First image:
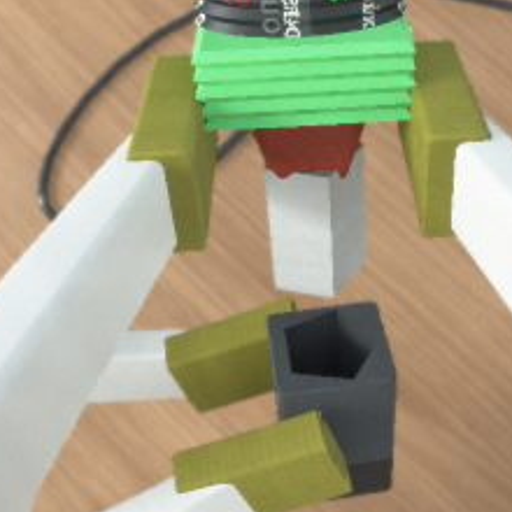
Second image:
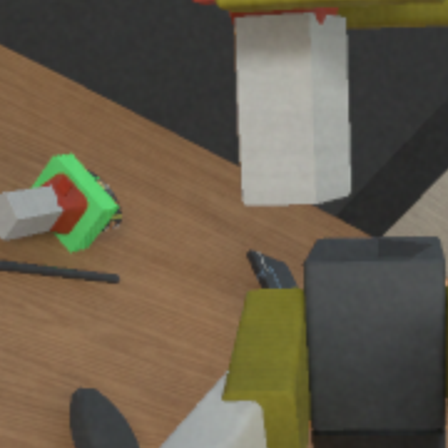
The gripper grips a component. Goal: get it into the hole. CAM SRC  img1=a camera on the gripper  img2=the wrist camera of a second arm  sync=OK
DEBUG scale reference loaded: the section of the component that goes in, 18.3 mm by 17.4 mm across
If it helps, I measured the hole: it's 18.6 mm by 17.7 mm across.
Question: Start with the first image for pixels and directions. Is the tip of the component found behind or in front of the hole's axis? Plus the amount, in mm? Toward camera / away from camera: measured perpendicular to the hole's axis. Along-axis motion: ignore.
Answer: 13.1 mm behind
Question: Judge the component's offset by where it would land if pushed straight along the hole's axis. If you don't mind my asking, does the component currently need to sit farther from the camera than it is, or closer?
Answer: closer
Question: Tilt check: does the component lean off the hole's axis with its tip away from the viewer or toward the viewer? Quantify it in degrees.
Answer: 0°
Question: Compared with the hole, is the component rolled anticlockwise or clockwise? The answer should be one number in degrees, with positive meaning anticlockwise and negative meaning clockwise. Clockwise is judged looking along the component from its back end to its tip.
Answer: -6
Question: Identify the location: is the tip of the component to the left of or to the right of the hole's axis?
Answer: Left
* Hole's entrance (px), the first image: (329, 345)
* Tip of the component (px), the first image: (315, 267)
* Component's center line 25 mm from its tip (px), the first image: (309, 163)
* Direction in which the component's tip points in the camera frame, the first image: [0.05, 0.87, 0.48]
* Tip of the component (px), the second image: (291, 198)
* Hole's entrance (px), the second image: (375, 248)
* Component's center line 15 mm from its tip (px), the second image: (287, 103)
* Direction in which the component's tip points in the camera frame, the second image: [0.03, 0.97, 0.24]
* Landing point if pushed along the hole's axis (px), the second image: (293, 250)
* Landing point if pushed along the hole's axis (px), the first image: (317, 297)
